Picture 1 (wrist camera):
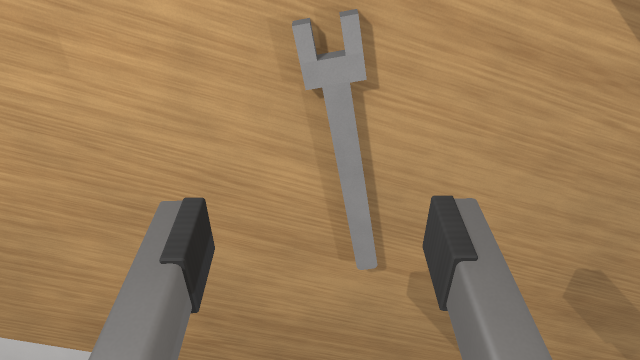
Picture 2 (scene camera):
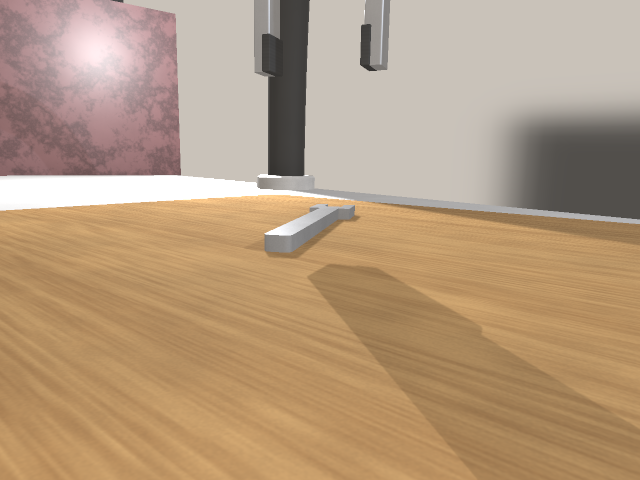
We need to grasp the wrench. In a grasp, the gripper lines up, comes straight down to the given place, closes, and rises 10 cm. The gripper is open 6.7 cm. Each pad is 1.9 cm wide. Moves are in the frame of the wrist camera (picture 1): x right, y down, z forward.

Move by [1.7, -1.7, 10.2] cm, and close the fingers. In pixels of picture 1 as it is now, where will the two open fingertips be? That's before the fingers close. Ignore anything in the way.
[288, 174] and [411, 173]

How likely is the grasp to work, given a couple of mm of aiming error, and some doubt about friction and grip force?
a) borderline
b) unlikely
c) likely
b
